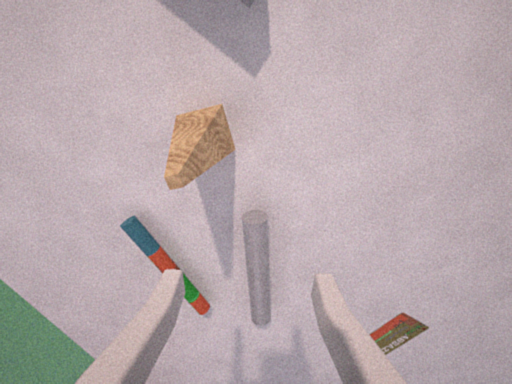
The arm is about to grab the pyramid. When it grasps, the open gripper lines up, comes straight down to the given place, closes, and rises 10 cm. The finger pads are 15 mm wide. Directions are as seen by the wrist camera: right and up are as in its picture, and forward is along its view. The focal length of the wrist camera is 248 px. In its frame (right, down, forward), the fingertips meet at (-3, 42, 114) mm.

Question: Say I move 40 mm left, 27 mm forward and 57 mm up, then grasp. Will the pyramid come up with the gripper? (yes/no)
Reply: yes

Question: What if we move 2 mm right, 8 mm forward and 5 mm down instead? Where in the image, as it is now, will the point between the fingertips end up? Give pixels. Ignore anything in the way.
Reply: (252, 287)

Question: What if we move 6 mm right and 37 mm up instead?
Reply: (262, 203)
